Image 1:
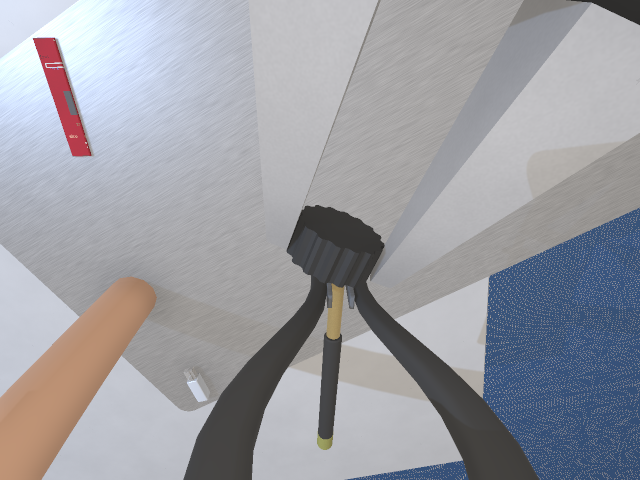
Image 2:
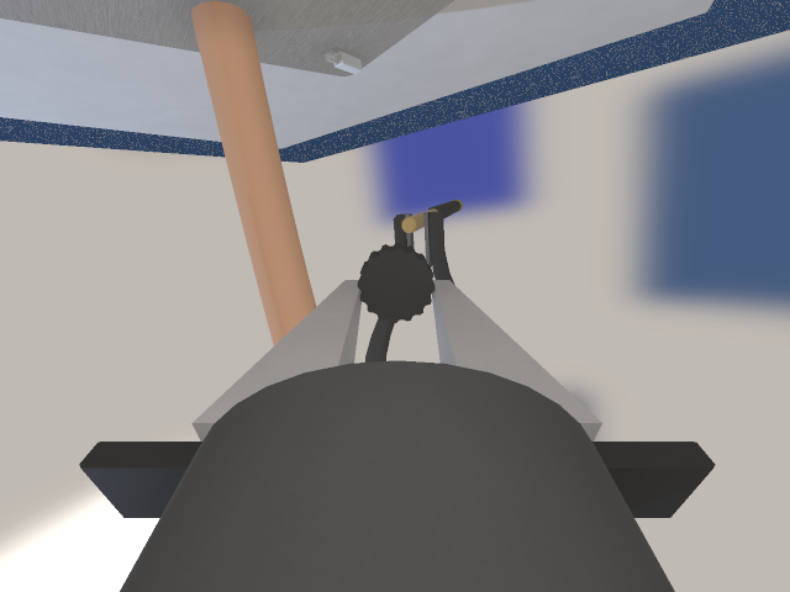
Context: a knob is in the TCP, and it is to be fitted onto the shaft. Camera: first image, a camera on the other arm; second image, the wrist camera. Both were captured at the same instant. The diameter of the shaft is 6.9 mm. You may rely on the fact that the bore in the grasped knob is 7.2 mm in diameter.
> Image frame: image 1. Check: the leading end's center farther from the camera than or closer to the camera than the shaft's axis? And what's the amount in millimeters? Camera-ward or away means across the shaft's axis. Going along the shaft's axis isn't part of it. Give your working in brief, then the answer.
Image 1: leading end at (328, 259), shaft at (340, 244)
Image 2: leading end at (396, 278), shaft at (408, 225)
Let g be the gap along the axis, d the offset away from image 1's camera, and s the offset to the right in image 1
s ≈ -4.4 mm
In image 1 it looks -5.7 mm out along the axis: 0.89 g + 0.45 d + 0.01 s = -5.7
In image 2 it looks 19.5 mm across the axis (down is positive): -0.93 d + 0.37 s = 19.5
Solving: g = 5.1 mm, d = -22.7 mm
Answer: closer, 22.7 mm
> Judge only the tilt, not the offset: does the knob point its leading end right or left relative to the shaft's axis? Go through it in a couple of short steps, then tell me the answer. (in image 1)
Leading end at (328, 259)
10 mm back along its center line: (338, 236)
If it were straight, that would be at (329, 234)
The difference has a component of 8.9 px right
At about 2.85 px/mm, that's 8.9 / 2.85 = 3.1 mm
Its back end leans asin(3.1 / 10) = 18° that way, so its leading end points left
Answer: left
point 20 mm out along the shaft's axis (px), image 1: (343, 200)
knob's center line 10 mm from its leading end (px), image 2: (396, 284)
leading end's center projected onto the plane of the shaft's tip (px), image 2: (399, 275)
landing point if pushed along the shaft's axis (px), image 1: (327, 271)
